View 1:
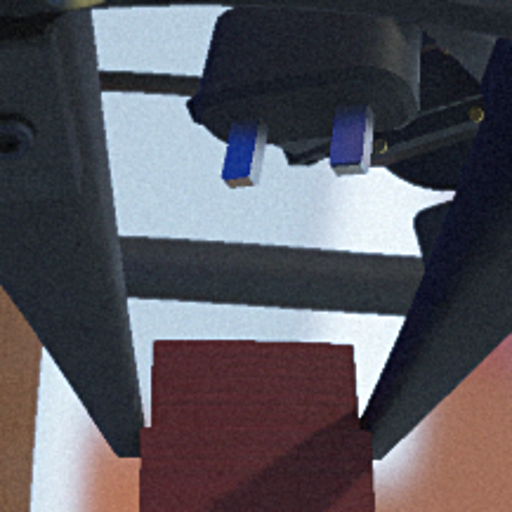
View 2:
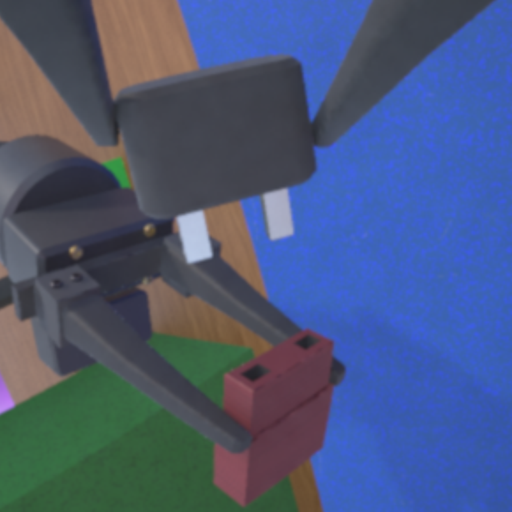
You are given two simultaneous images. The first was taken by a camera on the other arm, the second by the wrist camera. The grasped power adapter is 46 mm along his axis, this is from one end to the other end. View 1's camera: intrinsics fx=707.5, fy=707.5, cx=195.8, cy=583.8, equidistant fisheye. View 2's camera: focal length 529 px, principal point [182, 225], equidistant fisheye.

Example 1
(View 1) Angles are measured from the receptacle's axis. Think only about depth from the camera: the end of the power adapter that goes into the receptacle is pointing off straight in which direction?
Away from the camera

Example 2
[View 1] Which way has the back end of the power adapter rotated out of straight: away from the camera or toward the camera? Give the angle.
Toward the camera, 4°

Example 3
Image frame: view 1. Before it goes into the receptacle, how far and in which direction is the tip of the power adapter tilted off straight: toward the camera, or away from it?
4° away from the camera

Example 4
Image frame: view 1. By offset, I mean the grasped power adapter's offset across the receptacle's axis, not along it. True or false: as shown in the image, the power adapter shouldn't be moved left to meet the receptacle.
False

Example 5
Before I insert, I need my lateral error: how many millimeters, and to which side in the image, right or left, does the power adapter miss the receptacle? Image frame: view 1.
8.9 mm, right

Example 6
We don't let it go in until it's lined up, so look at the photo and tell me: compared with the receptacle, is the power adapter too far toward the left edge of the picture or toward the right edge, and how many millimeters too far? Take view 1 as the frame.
Toward the right edge, 8.9 mm

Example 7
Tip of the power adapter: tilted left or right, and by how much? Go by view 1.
Left by 10°

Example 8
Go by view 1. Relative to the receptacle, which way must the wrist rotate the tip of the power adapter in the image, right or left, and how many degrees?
Right, 10 degrees

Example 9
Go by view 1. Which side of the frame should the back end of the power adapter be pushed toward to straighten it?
Left

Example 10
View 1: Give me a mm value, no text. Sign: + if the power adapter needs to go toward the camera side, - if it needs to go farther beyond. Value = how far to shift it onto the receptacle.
-9.7

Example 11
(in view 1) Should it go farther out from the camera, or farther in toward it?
Farther out from the camera, 9.7 mm.

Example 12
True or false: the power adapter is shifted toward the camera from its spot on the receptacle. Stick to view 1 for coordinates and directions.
True
